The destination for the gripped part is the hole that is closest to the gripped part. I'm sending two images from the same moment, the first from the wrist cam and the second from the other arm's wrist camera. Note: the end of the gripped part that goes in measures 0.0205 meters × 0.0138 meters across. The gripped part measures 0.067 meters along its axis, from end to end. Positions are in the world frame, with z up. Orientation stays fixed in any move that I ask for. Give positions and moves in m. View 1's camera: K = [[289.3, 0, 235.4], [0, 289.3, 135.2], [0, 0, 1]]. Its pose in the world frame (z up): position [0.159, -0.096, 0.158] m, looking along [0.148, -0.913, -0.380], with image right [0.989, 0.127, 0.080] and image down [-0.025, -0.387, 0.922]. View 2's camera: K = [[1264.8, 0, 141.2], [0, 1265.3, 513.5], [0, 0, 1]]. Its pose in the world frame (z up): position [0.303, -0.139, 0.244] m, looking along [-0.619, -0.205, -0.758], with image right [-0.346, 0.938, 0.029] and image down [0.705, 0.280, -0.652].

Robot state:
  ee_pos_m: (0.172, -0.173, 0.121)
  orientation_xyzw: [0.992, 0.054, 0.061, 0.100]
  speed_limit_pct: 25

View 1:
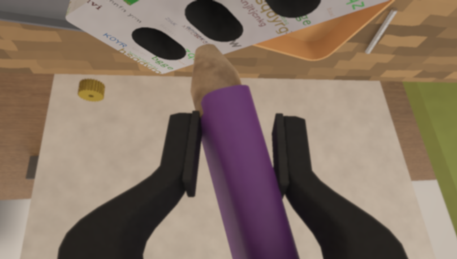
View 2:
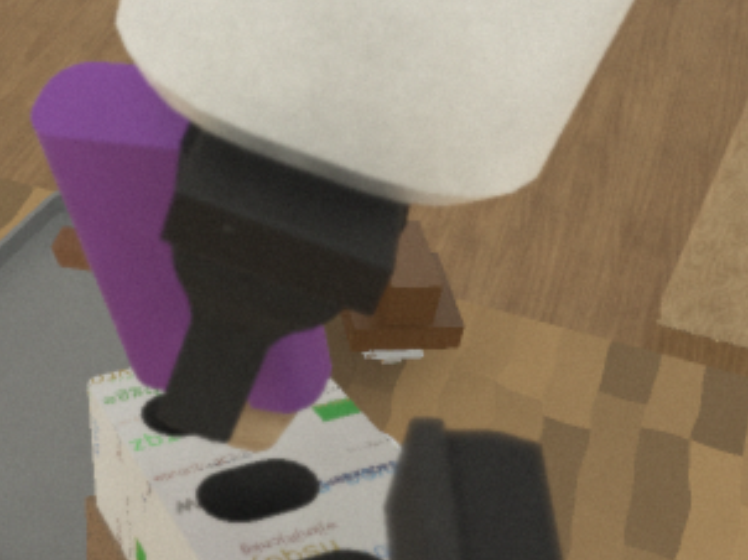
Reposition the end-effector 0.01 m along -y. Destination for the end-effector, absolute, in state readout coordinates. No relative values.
(0.172, -0.183, 0.121)
